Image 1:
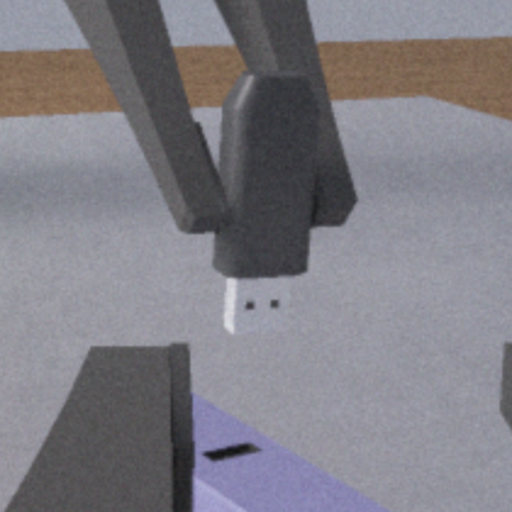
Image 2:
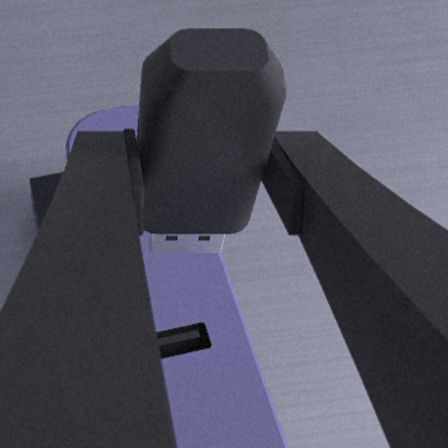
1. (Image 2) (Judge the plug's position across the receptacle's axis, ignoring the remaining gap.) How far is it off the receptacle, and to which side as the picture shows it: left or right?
2 mm to the left
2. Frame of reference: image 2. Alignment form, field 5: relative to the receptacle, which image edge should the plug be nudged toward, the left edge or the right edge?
Right edge
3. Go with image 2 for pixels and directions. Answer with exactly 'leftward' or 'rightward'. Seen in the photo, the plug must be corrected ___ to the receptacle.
rightward
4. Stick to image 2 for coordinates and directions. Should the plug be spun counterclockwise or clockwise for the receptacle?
Counterclockwise
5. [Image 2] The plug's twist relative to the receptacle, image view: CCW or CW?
CW
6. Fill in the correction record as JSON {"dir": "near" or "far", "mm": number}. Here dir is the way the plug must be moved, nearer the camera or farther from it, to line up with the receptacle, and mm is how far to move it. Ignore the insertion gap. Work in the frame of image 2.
{"dir": "near", "mm": 6}
